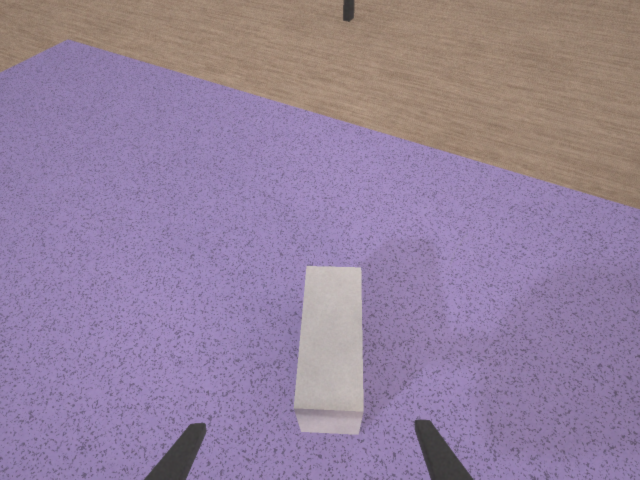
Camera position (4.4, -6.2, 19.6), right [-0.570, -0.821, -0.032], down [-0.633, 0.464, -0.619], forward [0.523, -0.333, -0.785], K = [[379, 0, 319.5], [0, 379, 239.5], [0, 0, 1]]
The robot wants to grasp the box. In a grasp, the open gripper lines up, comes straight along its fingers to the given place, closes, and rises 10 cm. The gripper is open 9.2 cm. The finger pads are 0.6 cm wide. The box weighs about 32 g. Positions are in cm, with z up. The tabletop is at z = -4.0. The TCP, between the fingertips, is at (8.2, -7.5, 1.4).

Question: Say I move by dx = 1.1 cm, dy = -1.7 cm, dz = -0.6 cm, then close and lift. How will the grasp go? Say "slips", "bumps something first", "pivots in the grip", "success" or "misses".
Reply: success

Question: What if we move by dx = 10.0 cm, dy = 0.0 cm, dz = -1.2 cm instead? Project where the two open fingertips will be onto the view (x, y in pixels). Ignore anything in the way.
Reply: (143, 285) and (294, 281)

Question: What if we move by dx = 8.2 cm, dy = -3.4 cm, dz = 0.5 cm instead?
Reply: (198, 262) and (358, 258)
